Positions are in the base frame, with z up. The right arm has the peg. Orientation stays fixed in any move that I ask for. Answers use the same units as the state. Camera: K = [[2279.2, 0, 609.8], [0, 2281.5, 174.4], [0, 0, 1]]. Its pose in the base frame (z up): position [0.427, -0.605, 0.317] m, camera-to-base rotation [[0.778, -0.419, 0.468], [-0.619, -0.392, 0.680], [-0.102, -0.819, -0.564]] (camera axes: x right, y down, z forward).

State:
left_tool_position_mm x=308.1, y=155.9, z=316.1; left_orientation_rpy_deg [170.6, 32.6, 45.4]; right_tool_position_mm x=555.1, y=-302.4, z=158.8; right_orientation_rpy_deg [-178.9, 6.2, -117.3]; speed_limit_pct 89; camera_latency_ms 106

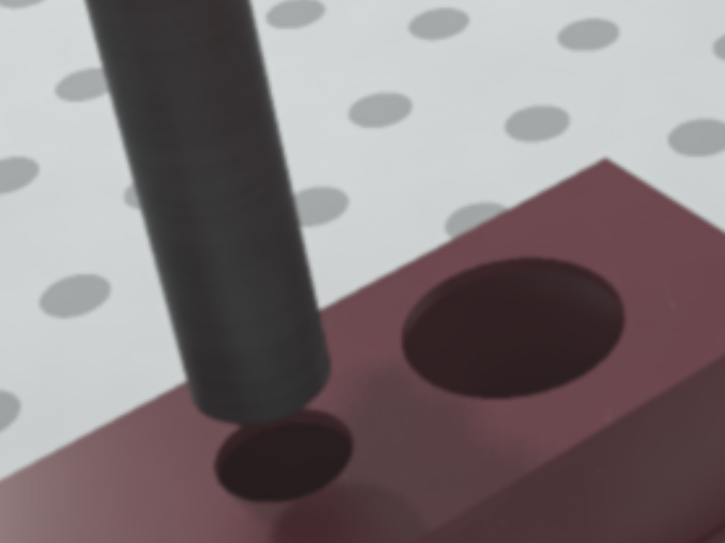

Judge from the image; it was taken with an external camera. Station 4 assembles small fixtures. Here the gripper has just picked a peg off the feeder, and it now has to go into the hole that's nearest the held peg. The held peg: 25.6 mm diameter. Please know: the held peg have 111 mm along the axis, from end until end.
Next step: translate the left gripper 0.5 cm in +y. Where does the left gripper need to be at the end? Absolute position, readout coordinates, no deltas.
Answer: x=308.1, y=160.9, z=316.1

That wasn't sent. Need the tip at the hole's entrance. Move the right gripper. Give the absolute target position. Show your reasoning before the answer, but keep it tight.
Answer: Now at x=555.1, y=-302.4, z=158.8
Move by x=0.4, y=-1.2, z=-15.9
x: 555.1 + 0.4 = 555.5
y: -302.4 - 1.2 = -303.6
z: 158.8 - 15.9 = 142.9
Final answer: x=555.5, y=-303.6, z=142.9
